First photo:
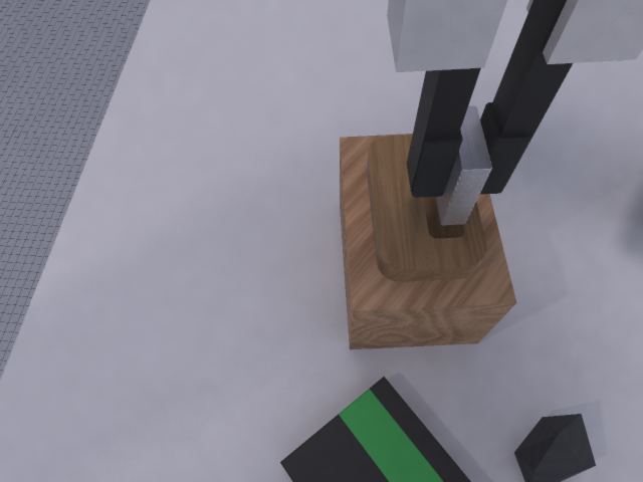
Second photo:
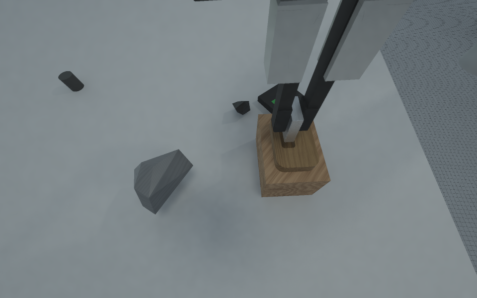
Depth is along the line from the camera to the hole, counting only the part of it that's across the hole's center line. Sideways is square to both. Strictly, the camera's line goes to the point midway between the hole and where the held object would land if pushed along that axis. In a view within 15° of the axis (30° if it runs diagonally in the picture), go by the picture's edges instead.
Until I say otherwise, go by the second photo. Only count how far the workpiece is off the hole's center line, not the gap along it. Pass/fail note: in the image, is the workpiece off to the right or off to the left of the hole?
Off to the left
